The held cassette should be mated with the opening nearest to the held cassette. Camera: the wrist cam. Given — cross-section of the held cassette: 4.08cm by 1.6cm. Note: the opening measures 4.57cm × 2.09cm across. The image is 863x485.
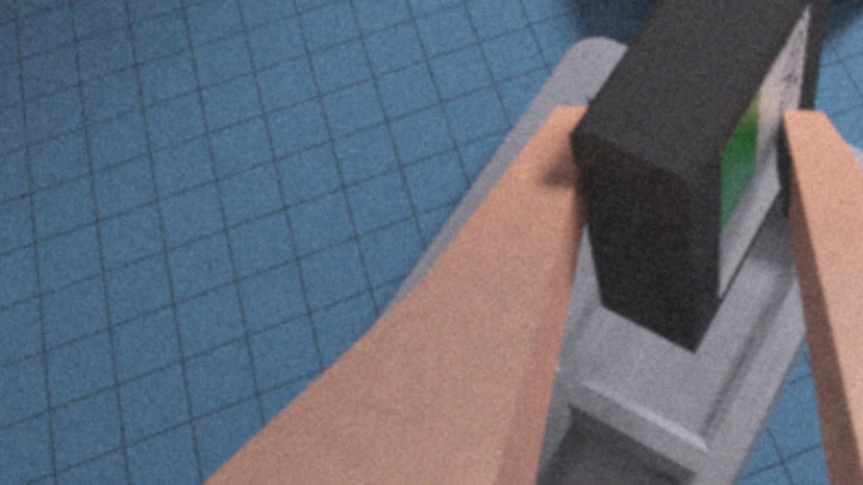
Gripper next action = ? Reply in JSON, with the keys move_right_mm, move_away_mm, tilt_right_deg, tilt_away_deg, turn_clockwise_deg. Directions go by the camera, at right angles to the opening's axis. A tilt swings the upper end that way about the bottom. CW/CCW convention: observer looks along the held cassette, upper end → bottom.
{"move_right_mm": 0.0, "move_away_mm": 0.1, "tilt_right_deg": 0, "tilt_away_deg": 0, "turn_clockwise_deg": 0}

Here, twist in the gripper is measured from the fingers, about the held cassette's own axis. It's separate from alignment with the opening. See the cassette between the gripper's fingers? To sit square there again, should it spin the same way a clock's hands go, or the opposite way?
It should spin the opposite way to a clock's hands, by 27°.

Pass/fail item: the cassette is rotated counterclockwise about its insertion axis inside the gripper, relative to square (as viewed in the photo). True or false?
False
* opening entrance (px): (710, 291)
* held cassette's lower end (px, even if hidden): (710, 222)
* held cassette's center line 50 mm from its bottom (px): (710, 42)
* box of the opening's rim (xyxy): [594, 166, 817, 436]
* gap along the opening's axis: 28.0 mm
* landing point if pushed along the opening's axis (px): (710, 291)
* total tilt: 0°
